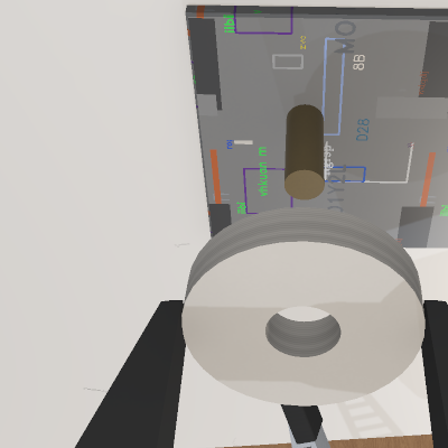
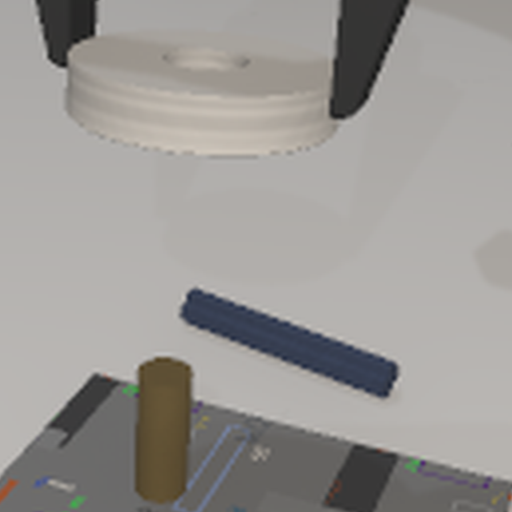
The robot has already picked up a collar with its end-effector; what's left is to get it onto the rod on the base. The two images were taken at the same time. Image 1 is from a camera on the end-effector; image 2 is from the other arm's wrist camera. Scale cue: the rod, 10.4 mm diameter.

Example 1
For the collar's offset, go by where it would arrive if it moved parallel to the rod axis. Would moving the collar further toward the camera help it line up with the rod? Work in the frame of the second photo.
Yes
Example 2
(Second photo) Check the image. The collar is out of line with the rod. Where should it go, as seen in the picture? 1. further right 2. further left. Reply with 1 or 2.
2
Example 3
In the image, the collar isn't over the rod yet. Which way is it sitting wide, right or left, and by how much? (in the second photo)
Right, 4.4 mm
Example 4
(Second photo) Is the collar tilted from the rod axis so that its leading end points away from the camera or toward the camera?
Toward
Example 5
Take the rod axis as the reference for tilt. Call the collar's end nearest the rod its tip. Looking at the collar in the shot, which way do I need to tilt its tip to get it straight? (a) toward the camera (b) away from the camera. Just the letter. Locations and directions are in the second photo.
b
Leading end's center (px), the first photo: (304, 297)
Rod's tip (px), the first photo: (304, 185)
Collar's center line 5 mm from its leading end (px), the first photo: (303, 314)
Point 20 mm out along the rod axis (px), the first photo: (303, 242)
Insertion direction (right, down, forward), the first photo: [0.01, -0.77, 0.64]
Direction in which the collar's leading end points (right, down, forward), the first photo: [0.02, -0.70, 0.71]
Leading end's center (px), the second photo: (202, 114)
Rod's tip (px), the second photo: (165, 372)
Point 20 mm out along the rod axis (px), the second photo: (169, 277)
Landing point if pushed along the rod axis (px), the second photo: (190, 342)
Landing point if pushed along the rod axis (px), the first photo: (305, 149)
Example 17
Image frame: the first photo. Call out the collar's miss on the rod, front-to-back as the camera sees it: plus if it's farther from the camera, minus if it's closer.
-11.8 mm
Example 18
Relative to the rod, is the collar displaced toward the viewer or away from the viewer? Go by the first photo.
Toward the viewer
